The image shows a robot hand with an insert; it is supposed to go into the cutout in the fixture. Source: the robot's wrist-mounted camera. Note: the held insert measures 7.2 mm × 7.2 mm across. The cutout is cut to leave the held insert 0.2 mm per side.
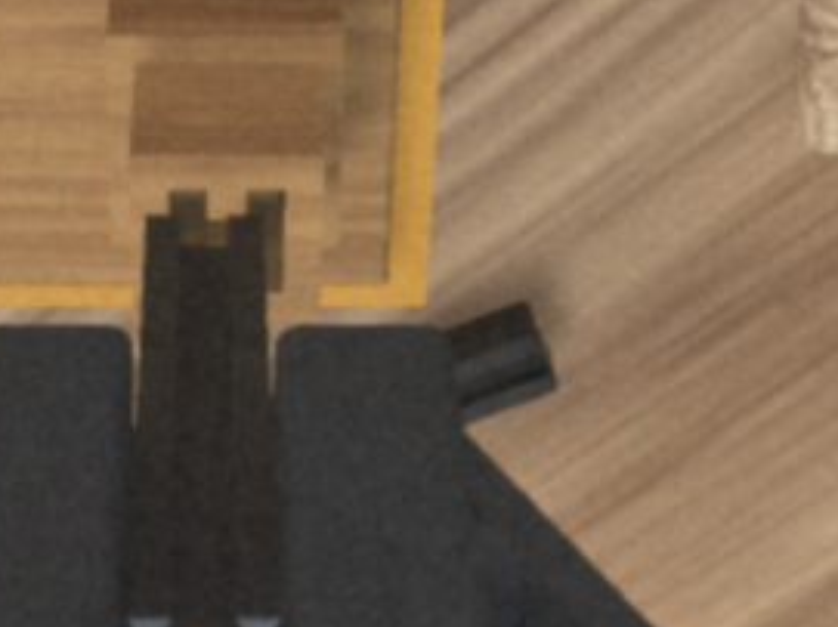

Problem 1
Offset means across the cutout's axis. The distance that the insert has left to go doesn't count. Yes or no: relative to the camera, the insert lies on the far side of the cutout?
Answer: No

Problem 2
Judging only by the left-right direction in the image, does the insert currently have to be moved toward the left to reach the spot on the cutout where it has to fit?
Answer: No
